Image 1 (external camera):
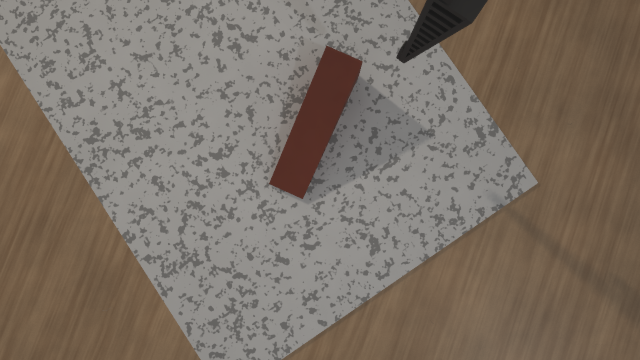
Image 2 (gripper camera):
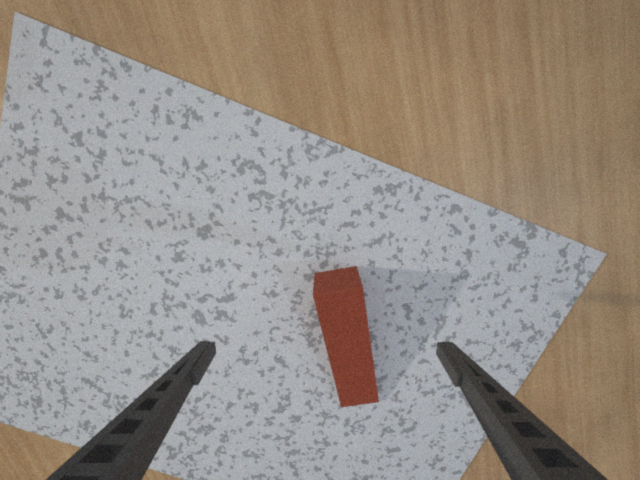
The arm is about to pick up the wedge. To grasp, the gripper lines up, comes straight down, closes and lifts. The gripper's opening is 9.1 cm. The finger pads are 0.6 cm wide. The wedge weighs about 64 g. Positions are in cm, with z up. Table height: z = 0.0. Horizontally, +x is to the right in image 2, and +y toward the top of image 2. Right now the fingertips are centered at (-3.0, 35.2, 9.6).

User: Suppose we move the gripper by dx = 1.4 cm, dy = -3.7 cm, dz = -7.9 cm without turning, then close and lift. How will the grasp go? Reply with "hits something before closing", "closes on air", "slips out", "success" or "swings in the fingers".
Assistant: success

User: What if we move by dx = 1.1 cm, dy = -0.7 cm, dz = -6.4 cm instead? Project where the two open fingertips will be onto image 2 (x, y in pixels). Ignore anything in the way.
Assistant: (270, 297) and (417, 297)

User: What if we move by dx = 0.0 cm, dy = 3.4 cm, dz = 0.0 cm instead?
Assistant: (209, 270) and (443, 270)

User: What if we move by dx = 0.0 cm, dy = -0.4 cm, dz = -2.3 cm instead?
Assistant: (233, 328) and (419, 328)
